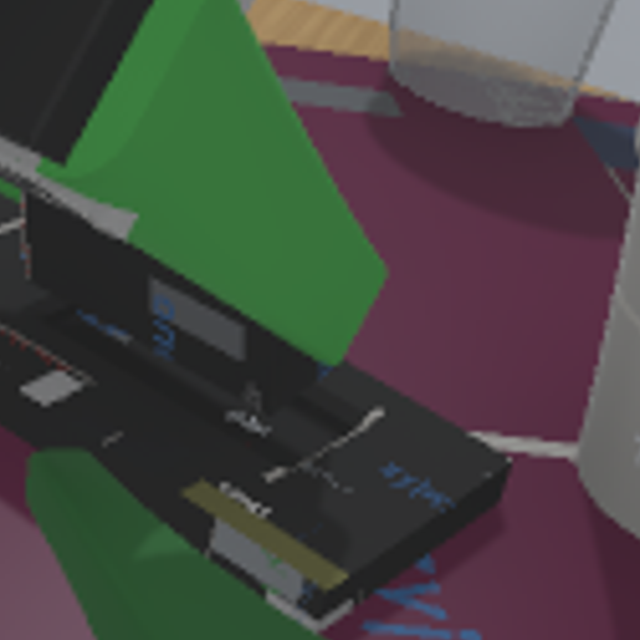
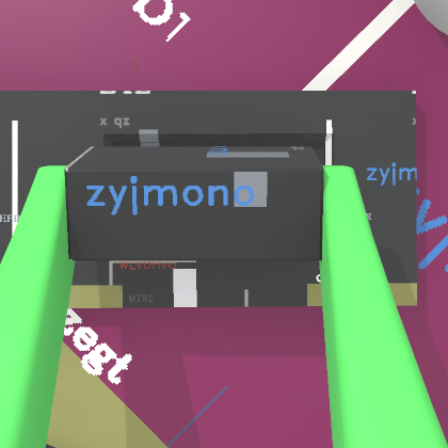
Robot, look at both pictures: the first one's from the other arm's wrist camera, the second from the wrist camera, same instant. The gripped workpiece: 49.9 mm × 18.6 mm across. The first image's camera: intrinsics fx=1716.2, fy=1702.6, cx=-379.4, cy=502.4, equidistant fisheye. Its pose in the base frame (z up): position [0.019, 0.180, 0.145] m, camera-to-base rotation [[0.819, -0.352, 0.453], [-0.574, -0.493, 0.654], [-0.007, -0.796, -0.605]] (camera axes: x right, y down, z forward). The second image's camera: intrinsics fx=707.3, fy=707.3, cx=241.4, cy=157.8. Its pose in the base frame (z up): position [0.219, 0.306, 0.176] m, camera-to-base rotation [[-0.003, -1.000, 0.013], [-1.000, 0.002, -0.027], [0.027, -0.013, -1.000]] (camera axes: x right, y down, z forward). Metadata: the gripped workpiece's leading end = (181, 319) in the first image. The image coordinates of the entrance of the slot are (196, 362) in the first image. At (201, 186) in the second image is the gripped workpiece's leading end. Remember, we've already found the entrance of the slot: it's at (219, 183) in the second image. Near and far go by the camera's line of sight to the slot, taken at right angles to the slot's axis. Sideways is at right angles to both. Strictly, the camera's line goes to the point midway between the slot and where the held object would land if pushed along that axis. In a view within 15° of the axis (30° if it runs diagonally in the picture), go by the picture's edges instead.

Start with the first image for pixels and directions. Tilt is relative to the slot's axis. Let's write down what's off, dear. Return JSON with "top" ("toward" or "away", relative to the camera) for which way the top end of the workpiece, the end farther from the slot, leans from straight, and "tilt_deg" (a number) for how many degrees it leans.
{"top": "toward", "tilt_deg": 8.8}

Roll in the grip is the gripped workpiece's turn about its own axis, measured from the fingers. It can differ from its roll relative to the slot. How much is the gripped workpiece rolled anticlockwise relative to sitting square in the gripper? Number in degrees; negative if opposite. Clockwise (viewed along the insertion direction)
0.0

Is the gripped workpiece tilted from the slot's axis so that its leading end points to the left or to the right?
right

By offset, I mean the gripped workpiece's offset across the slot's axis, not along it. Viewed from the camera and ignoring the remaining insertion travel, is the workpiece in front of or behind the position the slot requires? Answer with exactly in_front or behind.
behind
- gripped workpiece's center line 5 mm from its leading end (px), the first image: (182, 294)
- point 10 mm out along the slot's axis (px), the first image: (207, 307)
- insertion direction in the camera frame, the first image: [0.01, 0.80, 0.61]
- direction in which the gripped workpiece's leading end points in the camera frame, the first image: [0.18, 0.72, 0.67]
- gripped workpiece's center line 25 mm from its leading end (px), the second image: (194, 214)
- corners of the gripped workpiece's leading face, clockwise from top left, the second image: (94, 148), (308, 148), (307, 222), (97, 222)
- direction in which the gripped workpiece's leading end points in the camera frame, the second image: [0.00, -0.19, 0.98]
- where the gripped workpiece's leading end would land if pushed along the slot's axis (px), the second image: (202, 185)
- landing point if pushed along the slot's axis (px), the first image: (175, 351)
